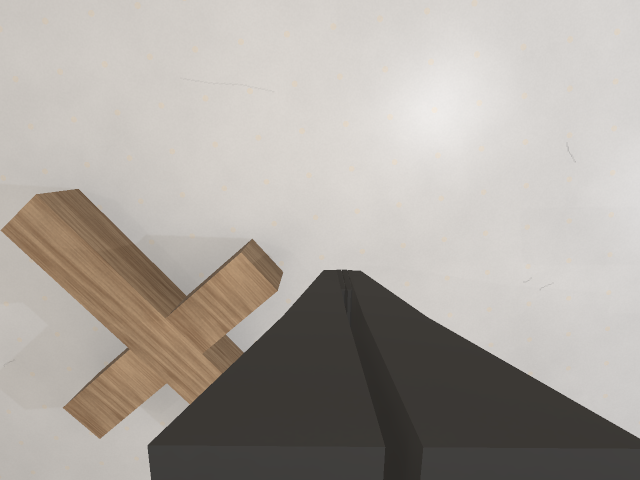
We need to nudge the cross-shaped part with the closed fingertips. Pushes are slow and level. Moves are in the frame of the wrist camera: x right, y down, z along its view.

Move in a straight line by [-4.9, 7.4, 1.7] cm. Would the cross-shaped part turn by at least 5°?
Yes.
